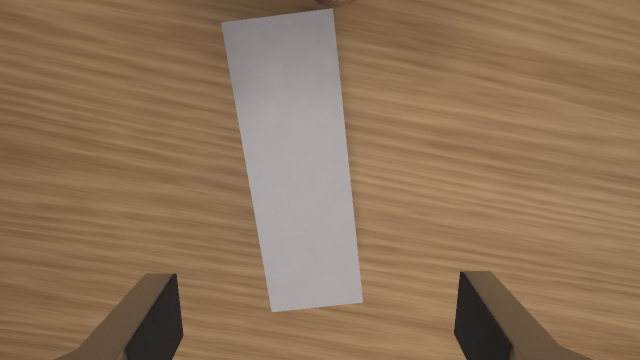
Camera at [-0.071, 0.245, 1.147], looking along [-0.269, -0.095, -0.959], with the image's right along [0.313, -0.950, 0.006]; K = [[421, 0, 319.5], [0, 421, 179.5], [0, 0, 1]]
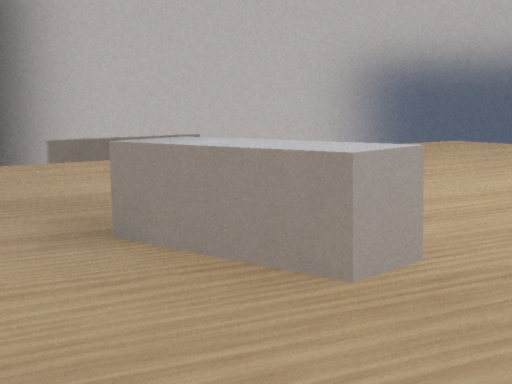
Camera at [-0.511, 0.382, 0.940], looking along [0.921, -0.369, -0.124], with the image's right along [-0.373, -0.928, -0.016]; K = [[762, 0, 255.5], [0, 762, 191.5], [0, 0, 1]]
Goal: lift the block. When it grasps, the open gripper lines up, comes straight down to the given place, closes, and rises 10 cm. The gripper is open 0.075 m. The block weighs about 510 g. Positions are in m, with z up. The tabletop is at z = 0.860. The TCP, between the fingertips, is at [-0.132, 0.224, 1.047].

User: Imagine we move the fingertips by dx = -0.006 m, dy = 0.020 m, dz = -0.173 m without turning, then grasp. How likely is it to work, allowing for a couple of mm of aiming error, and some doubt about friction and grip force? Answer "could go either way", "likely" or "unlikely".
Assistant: unlikely
